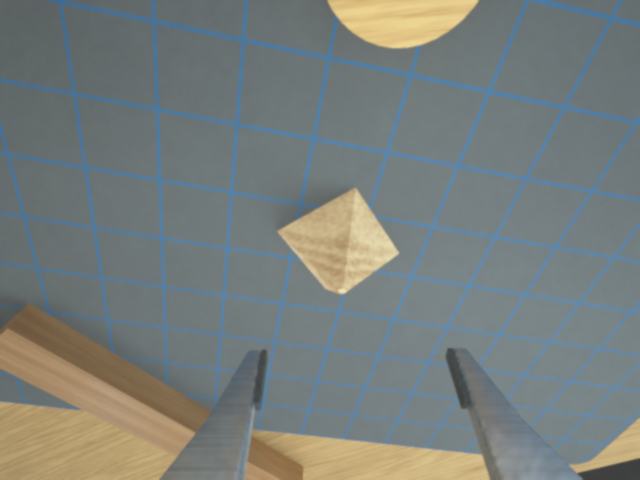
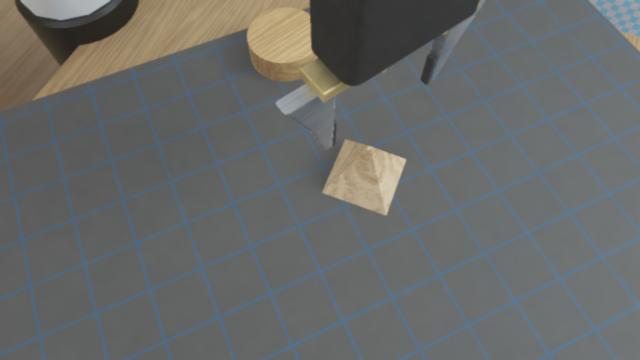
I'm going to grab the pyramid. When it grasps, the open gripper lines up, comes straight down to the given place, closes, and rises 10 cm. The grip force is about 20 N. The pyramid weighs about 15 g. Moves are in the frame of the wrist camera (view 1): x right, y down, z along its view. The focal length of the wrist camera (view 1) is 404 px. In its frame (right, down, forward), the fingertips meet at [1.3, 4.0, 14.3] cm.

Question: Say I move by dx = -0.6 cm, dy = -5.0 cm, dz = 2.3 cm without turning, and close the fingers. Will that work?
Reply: No

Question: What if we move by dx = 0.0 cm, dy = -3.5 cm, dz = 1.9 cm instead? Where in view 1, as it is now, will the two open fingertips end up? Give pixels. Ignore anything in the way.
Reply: [273, 253] and [430, 250]

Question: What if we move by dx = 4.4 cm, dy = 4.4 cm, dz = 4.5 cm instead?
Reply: [374, 421] and [510, 420]

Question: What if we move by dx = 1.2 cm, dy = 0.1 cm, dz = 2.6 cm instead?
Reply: [305, 338] and [456, 337]

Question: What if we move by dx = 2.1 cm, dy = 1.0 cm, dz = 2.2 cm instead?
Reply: [325, 361] and [480, 360]
